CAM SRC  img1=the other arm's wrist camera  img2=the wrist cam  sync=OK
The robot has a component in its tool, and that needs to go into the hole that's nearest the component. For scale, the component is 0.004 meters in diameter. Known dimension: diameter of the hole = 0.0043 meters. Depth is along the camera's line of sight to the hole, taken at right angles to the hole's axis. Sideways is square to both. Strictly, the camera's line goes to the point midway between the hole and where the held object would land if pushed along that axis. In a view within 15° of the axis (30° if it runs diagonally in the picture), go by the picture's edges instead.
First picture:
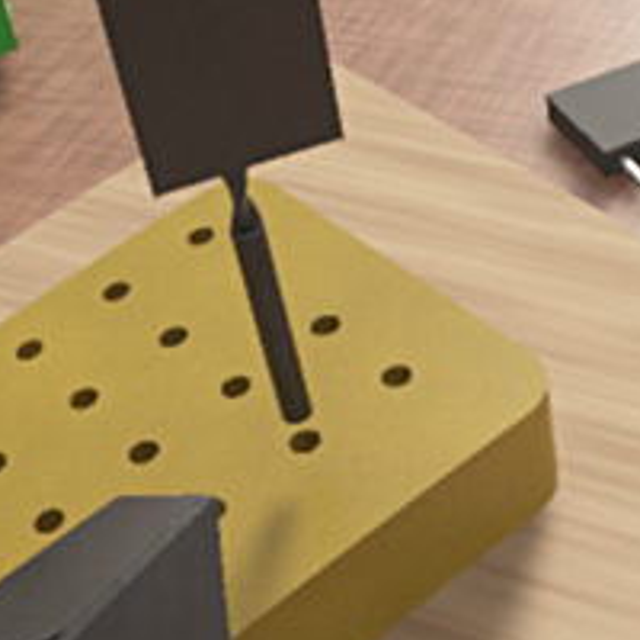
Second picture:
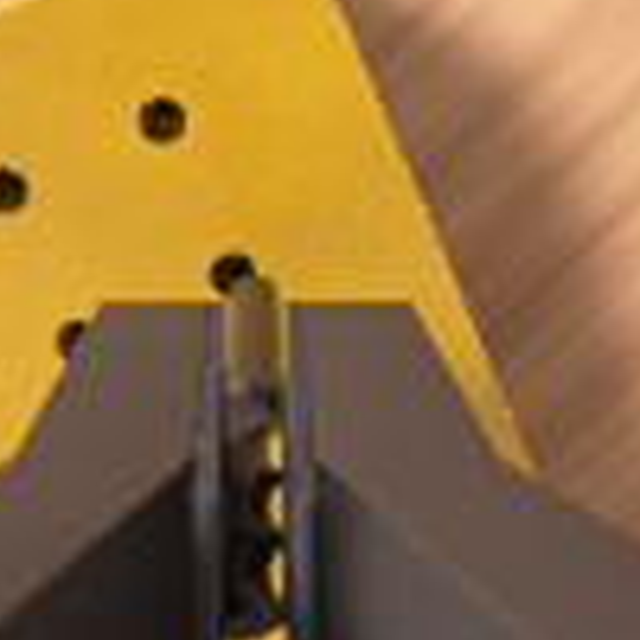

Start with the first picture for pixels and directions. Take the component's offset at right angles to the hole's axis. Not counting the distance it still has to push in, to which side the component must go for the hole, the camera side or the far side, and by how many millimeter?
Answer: To the far side, 2.0 mm.
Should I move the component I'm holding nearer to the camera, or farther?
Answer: I should move it farther.
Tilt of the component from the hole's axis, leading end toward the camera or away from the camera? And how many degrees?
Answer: 0°
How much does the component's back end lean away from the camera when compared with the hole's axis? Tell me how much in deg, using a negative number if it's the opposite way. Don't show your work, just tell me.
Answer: 0
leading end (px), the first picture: [297, 415]
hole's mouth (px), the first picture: [305, 441]
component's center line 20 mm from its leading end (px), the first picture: [263, 291]
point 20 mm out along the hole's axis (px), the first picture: [272, 323]
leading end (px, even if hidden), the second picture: [255, 295]
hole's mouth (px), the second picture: [233, 275]
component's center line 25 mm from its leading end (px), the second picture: [255, 385]
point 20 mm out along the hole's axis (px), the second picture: [230, 339]
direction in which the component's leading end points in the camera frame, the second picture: [0.00, -0.37, 0.93]
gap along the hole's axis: 6.6 mm
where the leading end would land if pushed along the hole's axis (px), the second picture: [255, 276]
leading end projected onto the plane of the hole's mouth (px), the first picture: [308, 452]
